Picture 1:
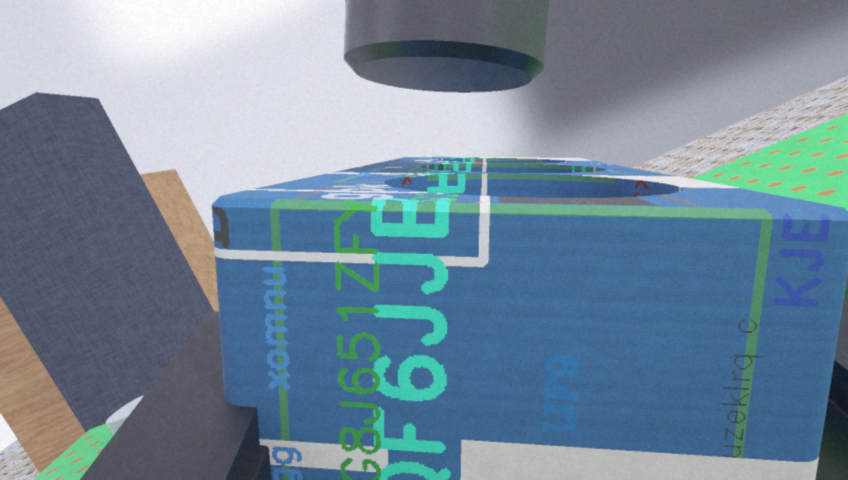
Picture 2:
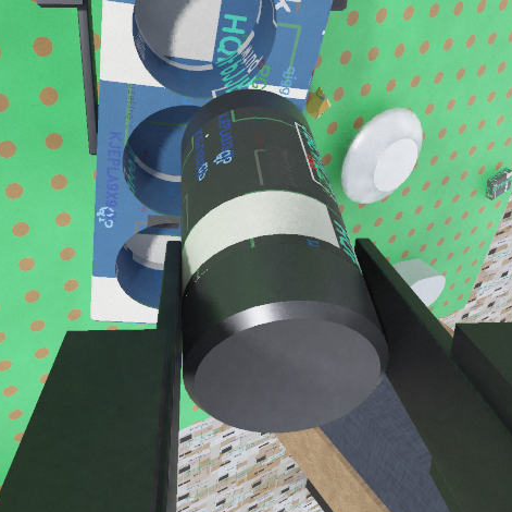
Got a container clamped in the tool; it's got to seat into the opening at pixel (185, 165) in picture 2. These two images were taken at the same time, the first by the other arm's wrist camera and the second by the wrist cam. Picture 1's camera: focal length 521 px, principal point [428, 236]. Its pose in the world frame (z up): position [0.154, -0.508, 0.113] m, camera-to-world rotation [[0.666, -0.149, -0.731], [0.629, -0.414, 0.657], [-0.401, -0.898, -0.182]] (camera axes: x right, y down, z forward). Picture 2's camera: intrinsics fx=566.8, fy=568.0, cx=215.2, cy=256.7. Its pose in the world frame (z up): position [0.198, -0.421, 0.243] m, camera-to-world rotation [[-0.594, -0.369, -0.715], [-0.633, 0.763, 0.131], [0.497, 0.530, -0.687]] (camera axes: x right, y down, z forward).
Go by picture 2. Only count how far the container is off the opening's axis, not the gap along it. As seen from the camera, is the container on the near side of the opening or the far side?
near
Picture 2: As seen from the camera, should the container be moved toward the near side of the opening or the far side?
far
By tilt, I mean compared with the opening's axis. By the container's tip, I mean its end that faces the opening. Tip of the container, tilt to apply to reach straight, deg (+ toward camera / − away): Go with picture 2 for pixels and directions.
-3°
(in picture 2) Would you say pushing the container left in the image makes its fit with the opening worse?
No
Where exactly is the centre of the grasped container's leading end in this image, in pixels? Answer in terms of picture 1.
[442, 77]
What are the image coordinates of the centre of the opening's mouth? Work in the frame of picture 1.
[510, 167]
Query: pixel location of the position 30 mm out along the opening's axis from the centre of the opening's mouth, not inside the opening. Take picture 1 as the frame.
[516, 24]
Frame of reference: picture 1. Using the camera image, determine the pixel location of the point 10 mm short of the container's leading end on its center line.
[445, 22]
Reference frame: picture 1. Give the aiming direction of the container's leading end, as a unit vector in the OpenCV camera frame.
[-0.05, 0.99, 0.11]
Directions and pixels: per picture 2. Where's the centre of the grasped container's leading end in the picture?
[246, 147]
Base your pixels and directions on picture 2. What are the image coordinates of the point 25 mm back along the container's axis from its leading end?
[255, 198]
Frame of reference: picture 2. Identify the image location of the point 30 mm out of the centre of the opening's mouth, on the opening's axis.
[192, 216]
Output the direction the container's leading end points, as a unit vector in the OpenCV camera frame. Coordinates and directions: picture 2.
[-0.05, -0.66, 0.75]
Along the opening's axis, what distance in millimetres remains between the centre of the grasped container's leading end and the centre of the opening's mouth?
17.3 mm
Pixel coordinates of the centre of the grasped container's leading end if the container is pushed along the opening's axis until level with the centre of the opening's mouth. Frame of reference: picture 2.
[238, 122]
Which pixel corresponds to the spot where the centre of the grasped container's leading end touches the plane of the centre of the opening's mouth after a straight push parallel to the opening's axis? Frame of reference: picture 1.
[441, 170]
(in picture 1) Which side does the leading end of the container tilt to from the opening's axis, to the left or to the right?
left
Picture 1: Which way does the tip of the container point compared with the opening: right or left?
Left
